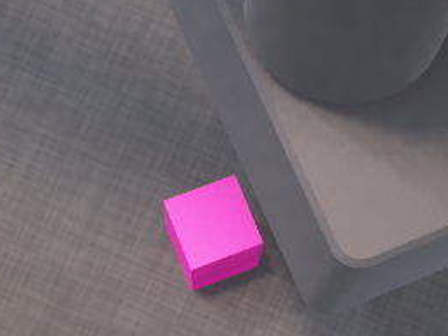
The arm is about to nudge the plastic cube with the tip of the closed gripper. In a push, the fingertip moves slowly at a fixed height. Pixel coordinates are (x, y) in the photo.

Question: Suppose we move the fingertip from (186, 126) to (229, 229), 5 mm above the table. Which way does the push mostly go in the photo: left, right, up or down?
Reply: down

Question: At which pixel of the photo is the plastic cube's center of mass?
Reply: (212, 235)

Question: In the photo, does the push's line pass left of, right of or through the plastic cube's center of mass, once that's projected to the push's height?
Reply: Right of it

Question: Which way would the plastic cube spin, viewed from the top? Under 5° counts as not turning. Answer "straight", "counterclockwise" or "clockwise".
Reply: clockwise
